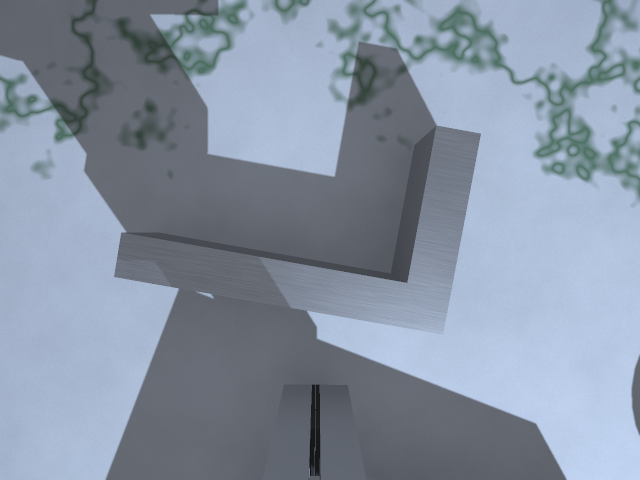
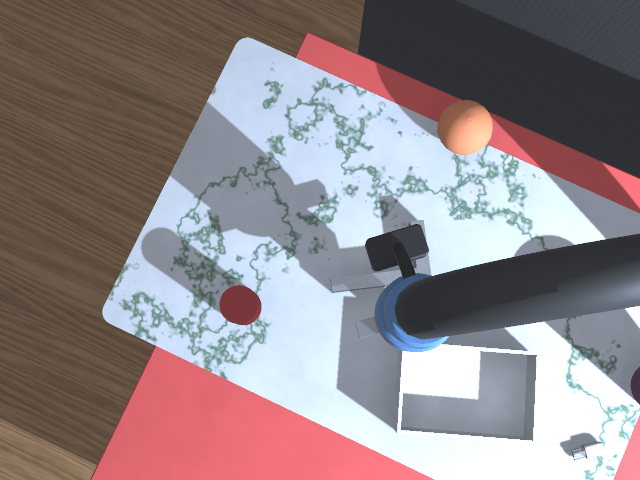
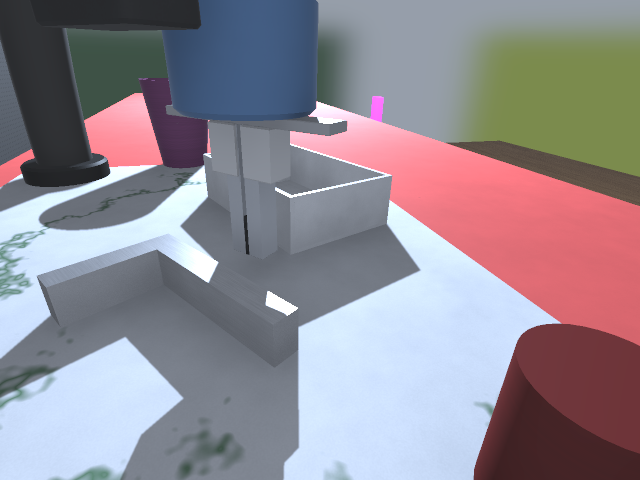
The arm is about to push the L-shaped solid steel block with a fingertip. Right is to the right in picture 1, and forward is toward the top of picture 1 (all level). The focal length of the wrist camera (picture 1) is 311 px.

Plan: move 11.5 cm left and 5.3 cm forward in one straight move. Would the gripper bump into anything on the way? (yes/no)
no
